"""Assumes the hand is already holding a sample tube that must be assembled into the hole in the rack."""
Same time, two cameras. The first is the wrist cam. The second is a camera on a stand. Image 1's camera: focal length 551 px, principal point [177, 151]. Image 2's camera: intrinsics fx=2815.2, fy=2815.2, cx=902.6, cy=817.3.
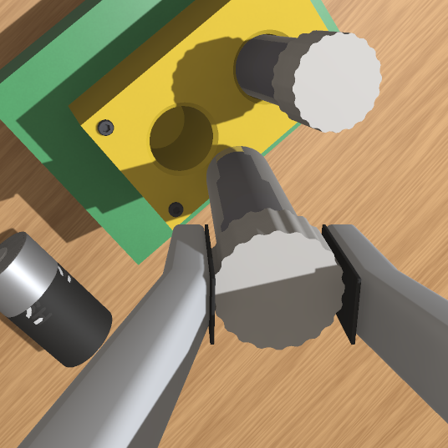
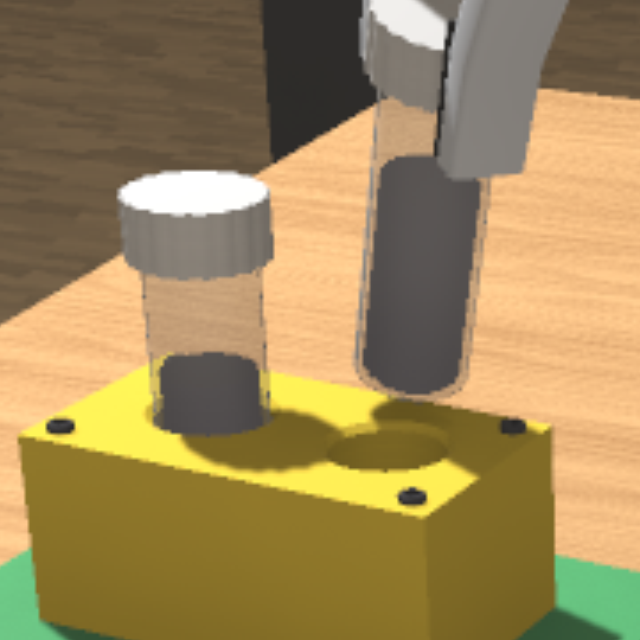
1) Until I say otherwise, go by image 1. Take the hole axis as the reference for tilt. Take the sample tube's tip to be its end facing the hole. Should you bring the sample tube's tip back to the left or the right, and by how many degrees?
The left, 17°
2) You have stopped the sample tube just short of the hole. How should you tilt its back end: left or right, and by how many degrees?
Right, 17°
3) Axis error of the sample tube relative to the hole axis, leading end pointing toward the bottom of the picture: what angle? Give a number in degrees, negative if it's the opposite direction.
-1
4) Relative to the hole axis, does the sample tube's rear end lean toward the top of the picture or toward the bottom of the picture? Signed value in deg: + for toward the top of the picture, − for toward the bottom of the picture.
-1
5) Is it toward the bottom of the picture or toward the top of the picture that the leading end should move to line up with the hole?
Up
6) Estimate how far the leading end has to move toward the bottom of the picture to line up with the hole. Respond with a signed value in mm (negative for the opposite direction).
-12.2
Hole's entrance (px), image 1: [183, 139]
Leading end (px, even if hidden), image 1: [238, 176]
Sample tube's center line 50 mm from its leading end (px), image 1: [259, 238]
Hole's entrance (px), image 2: [387, 445]
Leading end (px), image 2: [410, 372]
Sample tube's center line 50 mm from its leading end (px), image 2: [434, 143]
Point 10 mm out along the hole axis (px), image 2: [384, 394]
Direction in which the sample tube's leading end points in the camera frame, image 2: [-0.20, 0.71, 0.68]
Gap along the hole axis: 6.6 mm
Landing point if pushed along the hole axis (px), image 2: [412, 404]
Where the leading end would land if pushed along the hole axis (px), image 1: [230, 170]
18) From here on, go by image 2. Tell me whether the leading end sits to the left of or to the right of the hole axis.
Right
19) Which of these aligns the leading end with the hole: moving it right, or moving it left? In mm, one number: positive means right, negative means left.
-5.0
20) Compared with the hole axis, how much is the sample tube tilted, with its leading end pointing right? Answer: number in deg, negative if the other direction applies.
-7
